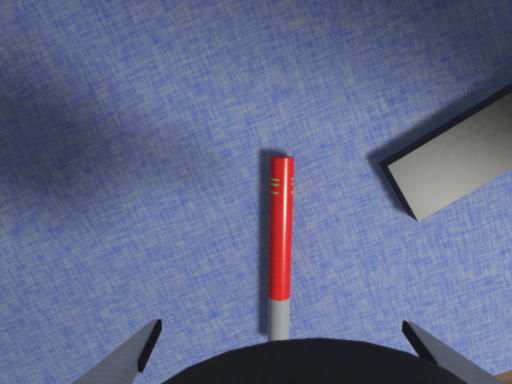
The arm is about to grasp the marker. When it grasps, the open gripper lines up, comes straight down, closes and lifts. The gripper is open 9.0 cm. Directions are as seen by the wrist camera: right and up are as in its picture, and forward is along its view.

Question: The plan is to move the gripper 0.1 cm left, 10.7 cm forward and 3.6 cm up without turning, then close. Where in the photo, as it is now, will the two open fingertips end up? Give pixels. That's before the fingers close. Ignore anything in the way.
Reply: [203, 211] and [332, 212]

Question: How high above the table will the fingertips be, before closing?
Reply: 0.3 cm

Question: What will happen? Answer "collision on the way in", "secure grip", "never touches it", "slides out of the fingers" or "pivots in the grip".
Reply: secure grip

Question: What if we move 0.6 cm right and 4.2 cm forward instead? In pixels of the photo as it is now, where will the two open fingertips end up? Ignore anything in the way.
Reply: [197, 290] and [375, 291]

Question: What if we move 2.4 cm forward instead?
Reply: [177, 302] and [378, 304]

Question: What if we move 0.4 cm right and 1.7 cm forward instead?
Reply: [183, 307] and [394, 309]

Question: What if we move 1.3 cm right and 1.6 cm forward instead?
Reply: [203, 308] and [415, 310]

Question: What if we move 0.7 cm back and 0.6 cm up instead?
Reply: [156, 315] and [410, 316]

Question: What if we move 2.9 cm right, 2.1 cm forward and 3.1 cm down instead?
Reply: [241, 375] and [446, 377]
